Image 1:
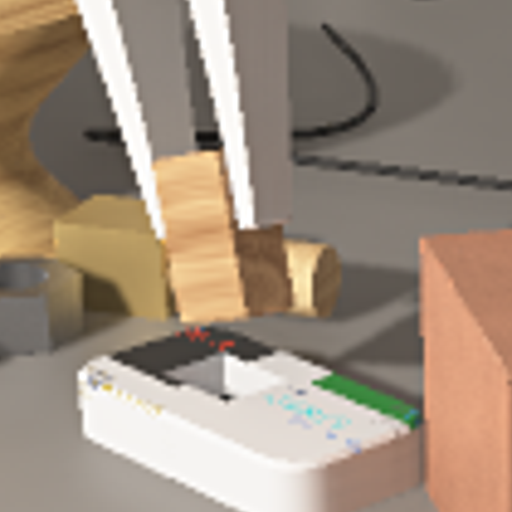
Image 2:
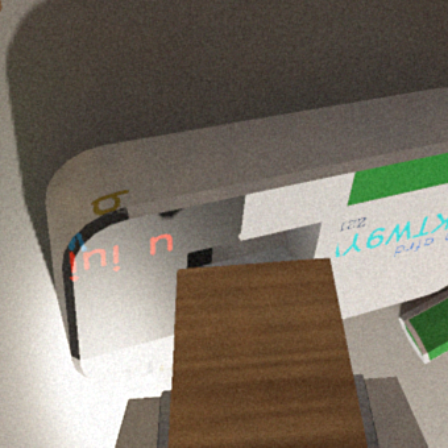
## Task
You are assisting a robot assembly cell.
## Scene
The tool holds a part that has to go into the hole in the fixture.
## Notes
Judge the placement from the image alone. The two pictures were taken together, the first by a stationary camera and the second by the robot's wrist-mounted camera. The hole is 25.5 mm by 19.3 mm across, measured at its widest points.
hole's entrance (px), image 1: [225, 377]
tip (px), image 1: [239, 317]
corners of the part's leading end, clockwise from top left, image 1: [188, 325], [231, 316], [290, 310], [247, 319]
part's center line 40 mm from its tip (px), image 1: [210, 161]
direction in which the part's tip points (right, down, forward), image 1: [0.14, 0.98, 0.15]
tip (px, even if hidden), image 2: [256, 297]
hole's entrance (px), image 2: [252, 272]
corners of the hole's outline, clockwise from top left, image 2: [187, 252], [322, 221], [307, 289], [183, 322]
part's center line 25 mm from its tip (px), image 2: [266, 435]
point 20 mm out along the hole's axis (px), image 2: [296, 363]
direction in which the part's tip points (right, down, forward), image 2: [-0.06, -0.55, 0.83]
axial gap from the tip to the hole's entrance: 12.1 mm
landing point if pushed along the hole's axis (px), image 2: [230, 243]
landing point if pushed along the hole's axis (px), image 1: [242, 361]
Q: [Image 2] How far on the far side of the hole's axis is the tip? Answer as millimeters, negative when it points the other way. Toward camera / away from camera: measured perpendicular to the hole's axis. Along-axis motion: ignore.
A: -10.5
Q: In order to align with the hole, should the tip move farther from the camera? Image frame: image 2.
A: yes
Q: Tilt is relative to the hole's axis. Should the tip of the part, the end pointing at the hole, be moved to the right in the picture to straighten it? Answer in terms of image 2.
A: No
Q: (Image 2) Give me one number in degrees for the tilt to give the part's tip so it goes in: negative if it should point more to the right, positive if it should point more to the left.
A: +15.5°
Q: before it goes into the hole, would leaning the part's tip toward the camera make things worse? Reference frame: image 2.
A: no
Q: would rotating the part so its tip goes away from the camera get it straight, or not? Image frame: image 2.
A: no
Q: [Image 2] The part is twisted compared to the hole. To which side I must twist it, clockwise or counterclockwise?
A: Clockwise
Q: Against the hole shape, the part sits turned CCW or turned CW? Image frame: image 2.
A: CCW
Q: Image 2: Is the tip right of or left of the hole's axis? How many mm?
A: left, 1.2 mm
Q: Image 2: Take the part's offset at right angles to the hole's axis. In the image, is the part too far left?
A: Yes
